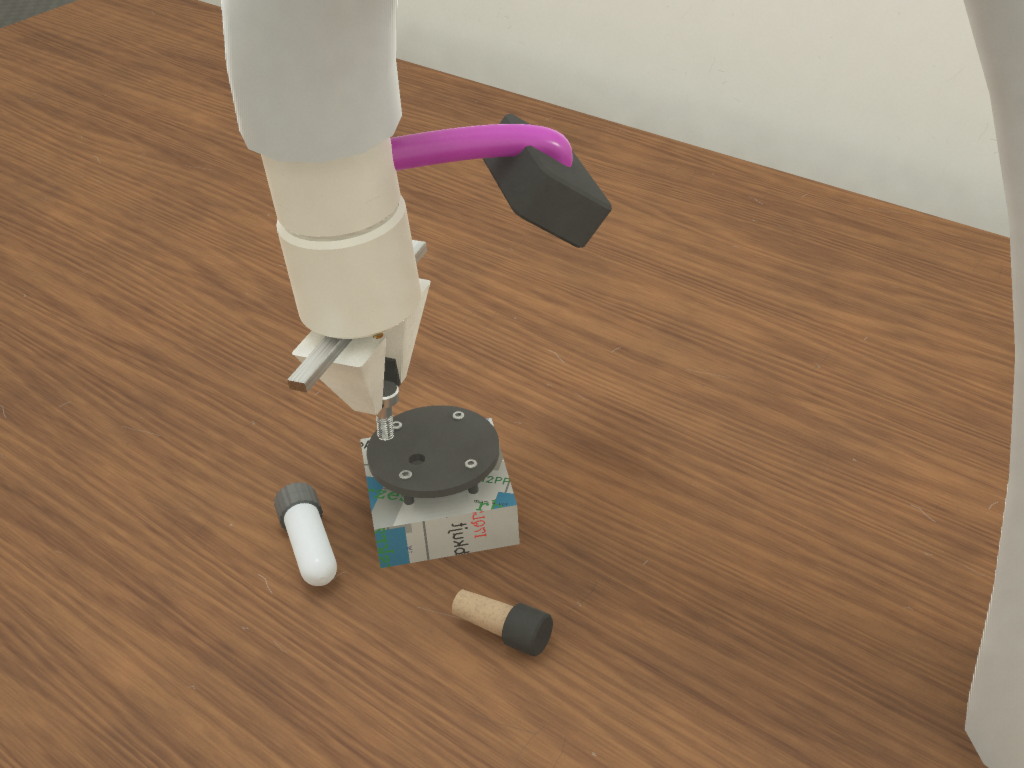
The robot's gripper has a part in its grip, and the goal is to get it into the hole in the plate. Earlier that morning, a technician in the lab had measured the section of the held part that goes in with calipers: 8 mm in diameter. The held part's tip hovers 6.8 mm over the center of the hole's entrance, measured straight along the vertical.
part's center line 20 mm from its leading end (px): (383, 403)
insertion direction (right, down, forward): [0.05, 0.80, 0.60]
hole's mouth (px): (416, 459)
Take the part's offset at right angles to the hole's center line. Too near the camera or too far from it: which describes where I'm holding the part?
Too far from it.
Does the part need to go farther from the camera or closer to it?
Closer to the camera, by 13 mm.
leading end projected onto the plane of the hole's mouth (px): (387, 446)
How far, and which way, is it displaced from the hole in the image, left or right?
13 mm left
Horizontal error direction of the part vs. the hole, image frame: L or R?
L
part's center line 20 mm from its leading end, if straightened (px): (381, 403)
